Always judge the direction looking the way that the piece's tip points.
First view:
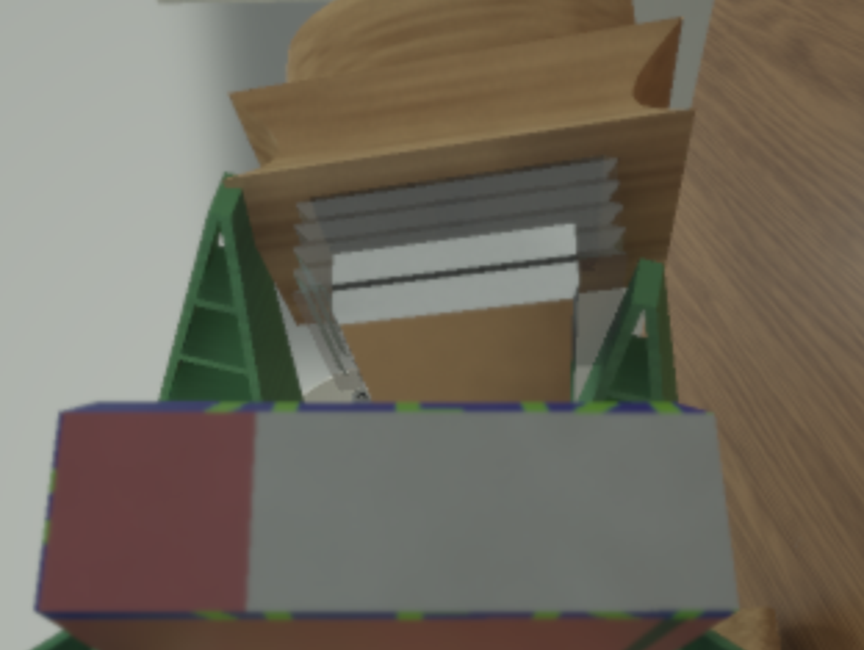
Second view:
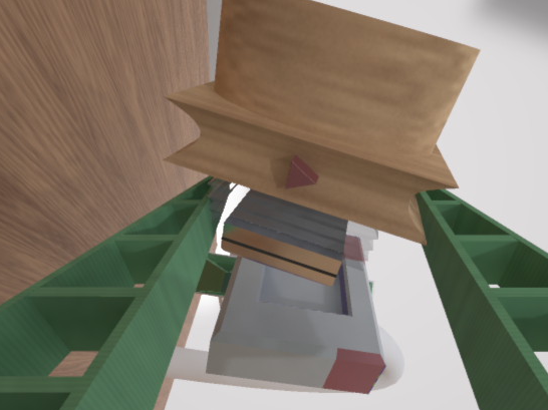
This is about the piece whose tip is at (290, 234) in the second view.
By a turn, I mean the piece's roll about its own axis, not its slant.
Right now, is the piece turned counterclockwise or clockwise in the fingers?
Clockwise
